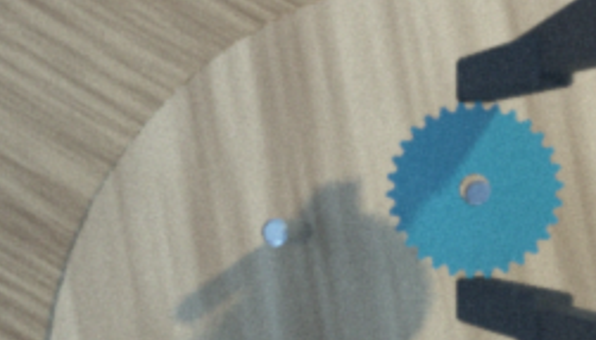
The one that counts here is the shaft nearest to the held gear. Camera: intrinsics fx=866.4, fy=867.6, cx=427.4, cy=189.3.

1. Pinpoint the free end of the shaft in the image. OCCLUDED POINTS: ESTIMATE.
(477, 193)
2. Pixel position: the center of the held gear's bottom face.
(475, 189)
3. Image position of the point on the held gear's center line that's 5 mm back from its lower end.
(474, 189)
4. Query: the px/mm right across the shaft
5.2
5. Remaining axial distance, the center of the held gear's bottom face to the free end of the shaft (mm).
Can't tell exactly from nearly end-on: roughly 0 to 13 mm. A side view would settle it.
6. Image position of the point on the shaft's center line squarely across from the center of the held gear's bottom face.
(477, 193)
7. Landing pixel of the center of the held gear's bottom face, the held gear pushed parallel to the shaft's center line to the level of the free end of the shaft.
(476, 190)
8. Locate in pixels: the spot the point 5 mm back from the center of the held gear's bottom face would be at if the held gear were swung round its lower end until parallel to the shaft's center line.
(474, 188)
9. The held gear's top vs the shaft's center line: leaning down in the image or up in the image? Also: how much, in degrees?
2° down
